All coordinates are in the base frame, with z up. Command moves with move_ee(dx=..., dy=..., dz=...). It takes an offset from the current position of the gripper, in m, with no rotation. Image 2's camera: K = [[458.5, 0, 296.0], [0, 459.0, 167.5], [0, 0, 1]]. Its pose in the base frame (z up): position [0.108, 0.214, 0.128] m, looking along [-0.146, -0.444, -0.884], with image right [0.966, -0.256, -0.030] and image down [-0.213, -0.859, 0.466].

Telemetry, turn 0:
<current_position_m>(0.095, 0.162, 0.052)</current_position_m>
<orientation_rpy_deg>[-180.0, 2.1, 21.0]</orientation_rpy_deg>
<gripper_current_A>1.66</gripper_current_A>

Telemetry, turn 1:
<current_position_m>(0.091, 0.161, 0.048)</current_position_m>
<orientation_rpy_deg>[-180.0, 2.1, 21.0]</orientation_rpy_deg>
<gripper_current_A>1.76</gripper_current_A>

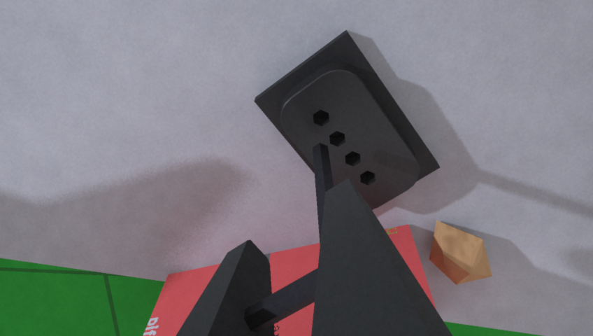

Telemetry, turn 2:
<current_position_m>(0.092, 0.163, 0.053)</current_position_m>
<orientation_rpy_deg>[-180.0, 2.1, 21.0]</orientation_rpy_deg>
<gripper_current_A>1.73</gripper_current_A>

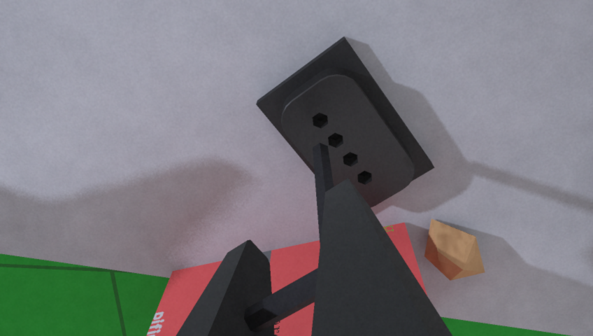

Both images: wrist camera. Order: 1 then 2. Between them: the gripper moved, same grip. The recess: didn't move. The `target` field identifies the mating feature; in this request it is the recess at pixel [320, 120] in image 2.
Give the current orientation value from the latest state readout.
[-180.0, 2.1, 21.0]
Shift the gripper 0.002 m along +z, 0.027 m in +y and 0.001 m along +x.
move_ee(dx=0.001, dy=0.027, dz=0.002)
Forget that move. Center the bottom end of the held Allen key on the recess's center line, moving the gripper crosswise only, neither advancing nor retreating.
move_ee(dx=0.001, dy=0.003, dz=0.000)
